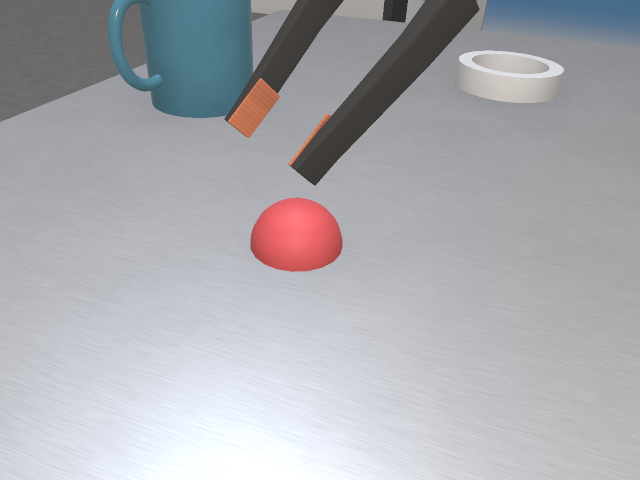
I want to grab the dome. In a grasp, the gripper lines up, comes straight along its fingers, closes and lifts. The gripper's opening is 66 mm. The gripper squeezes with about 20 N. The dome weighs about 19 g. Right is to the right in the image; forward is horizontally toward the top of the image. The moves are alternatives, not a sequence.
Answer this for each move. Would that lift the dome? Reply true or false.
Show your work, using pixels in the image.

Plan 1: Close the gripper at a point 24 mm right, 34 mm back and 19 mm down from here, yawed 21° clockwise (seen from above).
Open fingertips: (294, 183) and (322, 247)
Their height above the table: 18 mm
Way in: clear.
The fingers overlap it by 8 mm from their tips.
They meet a corner or a slope.
That's too steep for friction to hold.
Answer: false

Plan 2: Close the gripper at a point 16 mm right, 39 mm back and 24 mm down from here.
Open fingertips: (259, 198) and (327, 255)
Their height above the table: 13 mm
Way in: clear.
The fingers overlap it by 18 mm from their tips.
Width at the pads: 46 mm
Once gripped, the pads press on it about 25° from head-on.
Weight: about 19 g
Center of mass: (296, 229)
The pads can hold that.
Answer: true
